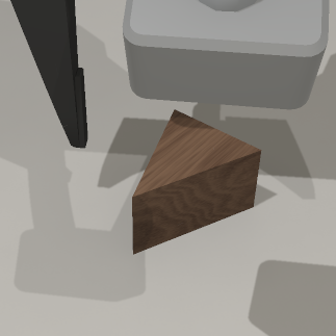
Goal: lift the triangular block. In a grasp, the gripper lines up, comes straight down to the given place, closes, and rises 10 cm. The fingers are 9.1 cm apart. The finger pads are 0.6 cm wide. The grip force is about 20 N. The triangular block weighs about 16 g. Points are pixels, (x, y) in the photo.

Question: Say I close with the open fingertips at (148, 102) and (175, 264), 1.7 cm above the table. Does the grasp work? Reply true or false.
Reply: true
